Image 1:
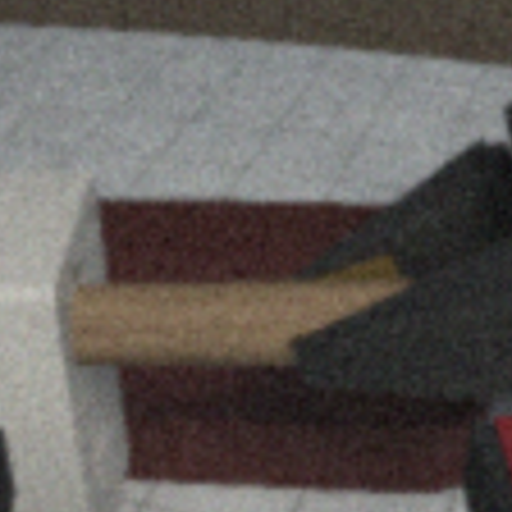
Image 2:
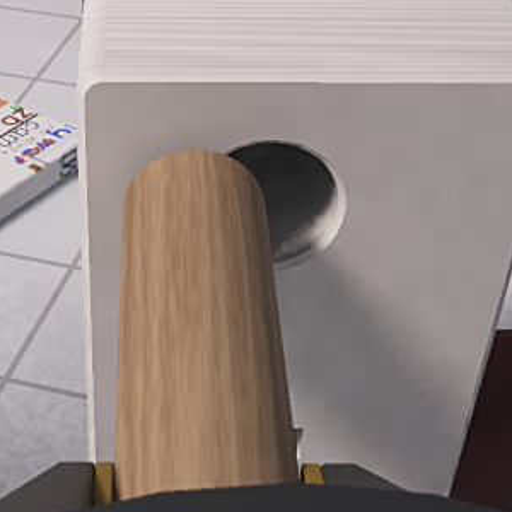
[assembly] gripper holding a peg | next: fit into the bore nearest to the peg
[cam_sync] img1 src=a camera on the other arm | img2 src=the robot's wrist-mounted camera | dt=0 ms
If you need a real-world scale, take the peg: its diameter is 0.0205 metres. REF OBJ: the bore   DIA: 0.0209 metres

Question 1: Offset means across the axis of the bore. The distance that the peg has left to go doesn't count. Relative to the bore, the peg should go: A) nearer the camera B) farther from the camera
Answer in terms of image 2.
B
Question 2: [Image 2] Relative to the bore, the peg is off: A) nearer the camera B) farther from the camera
A
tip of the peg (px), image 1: (78, 325)
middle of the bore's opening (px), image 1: (80, 303)
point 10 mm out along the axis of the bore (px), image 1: (118, 302)
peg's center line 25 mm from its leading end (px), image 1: (177, 324)
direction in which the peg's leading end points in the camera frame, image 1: [-1.00, 0.01, 0.06]
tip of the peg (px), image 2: (193, 212)
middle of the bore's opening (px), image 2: (266, 209)
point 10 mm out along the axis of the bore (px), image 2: (271, 250)
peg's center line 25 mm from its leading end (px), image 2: (198, 322)
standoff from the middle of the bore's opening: 1.3 mm
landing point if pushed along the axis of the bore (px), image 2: (193, 207)
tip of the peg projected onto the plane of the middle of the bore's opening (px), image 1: (73, 325)
